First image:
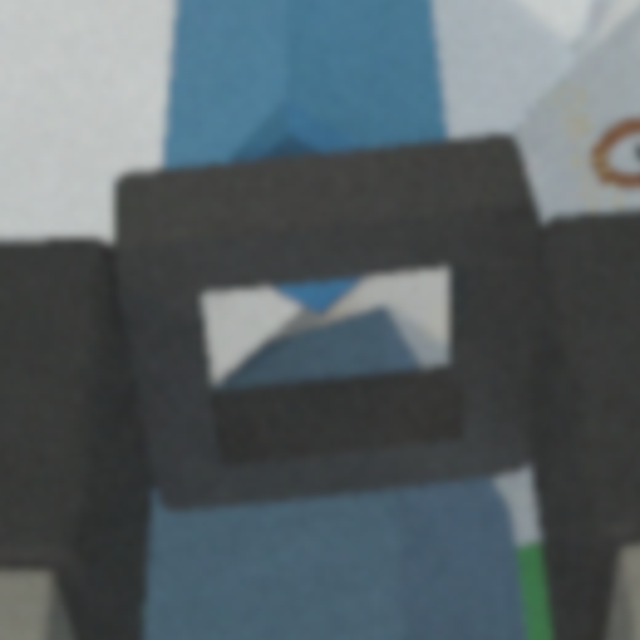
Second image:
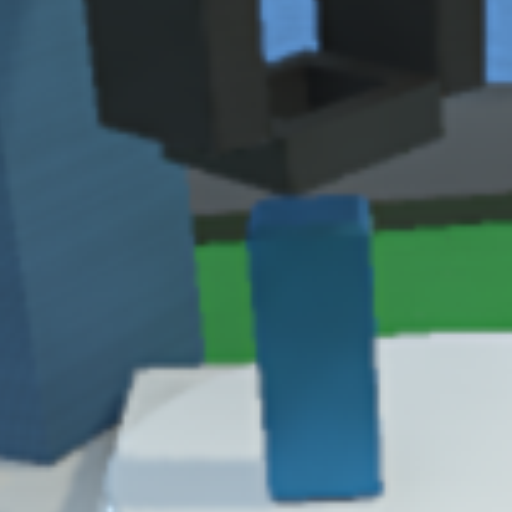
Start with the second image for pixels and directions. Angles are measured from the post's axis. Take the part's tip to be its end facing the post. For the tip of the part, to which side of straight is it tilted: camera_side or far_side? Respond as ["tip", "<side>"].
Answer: ["tip", "far_side"]
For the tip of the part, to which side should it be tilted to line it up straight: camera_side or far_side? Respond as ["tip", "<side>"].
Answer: ["tip", "camera_side"]
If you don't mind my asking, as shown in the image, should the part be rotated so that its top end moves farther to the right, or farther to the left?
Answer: Its top end should move 3° farther to the right.
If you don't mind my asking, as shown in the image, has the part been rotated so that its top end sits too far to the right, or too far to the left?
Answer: Its top end sits 3° too far to the left.
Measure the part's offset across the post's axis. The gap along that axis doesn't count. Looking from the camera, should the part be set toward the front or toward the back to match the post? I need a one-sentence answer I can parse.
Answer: It should be set toward the back.
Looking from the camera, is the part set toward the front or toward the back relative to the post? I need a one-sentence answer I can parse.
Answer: It is set toward the front.
